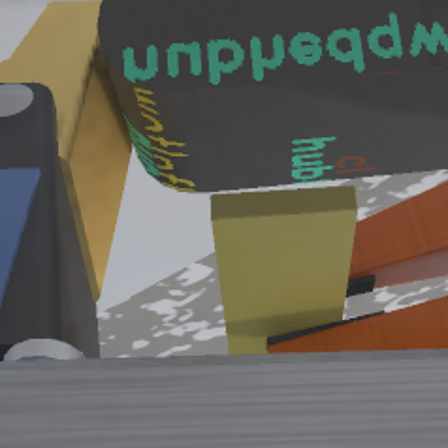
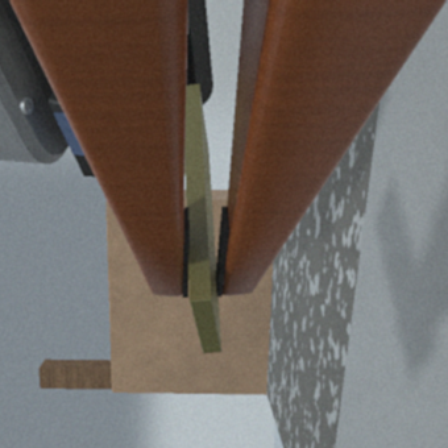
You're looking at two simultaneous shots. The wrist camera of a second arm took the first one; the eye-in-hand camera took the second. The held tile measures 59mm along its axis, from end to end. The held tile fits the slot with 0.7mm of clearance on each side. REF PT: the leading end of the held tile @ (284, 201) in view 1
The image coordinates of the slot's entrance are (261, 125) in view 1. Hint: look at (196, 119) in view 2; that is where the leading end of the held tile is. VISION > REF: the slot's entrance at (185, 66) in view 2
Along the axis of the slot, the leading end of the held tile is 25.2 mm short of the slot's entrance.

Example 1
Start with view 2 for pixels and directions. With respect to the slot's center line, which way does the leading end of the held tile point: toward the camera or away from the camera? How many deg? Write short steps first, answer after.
If it were straight, the held tile would be seen about 38° from end-on
It's seen about 39° from end-on
Its back end leans 39 - 38 = 1° away from the camera, so its leading end points toward the camera
Answer: toward, 1°
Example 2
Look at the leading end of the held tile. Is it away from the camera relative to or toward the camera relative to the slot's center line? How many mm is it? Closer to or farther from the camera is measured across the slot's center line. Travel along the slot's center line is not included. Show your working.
View 2: leading end at (196, 119), slot at (185, 66)
View 1: leading end at (284, 201), slot at (261, 125)
Let g be the gap along the axis, d the offset away from view 2's camera, and s the offset to the right in view 2
s ≈ 0.3 mm
In view 2 it looks 12.0 mm out along the axis: 0.56 g + 0.83 d = 12.0
In view 1 it looks 2.4 mm across the axis (right is positive): -1.0 d + 0.02 s = 2.4
Solving: g = 25.0 mm, d = -2.4 mm
Answer: toward, 2.4 mm
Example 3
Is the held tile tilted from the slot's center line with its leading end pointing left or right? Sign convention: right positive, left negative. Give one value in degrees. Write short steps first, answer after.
Leading end at (196, 119)
50 mm back along its center line: (204, 290)
If it were straight, that would be at (227, 285)
The difference has a component of 23.6 px left
At about 5.17 px/mm, that's 23.6 / 5.17 = 4.6 mm
Its back end leans asin(4.6 / 50) = 5° that way, so its leading end points right
Answer: 5
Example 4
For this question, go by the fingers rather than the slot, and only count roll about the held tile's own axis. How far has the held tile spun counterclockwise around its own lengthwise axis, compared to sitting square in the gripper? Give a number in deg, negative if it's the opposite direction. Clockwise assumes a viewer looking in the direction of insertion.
9
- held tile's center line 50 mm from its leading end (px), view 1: (283, 327)
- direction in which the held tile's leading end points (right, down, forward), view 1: [0.05, -0.51, -0.86]
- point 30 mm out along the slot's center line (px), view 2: (199, 140)
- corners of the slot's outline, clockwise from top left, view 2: (170, 31), (190, 27), (198, 98), (180, 101)
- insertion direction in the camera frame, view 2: [-0.08, -0.83, 0.55]
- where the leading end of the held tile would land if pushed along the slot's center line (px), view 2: (184, 58)
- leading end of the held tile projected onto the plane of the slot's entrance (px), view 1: (282, 122)
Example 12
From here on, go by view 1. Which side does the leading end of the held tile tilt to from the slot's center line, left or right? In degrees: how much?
right, 1°
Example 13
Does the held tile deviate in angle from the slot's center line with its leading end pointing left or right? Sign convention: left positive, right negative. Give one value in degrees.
-1
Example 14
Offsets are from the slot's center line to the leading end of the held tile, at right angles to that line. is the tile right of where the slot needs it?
yes
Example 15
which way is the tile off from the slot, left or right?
right
